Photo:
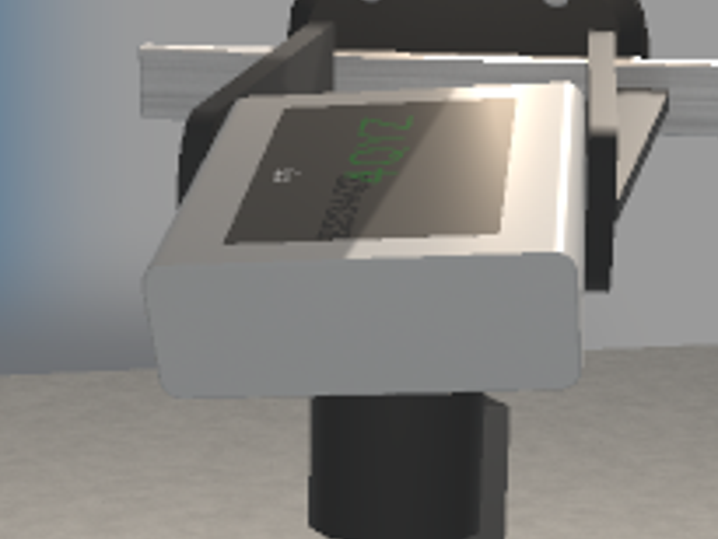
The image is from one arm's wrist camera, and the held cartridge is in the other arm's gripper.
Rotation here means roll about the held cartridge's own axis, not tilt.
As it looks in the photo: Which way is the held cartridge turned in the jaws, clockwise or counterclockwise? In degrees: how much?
counterclockwise, 5°

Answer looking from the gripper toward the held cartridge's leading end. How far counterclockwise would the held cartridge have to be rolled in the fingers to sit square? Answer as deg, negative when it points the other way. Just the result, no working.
5

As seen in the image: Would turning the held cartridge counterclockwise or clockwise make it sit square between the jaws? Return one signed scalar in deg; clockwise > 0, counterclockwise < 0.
5

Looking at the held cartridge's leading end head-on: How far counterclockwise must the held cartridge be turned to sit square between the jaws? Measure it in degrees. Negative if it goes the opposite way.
-5
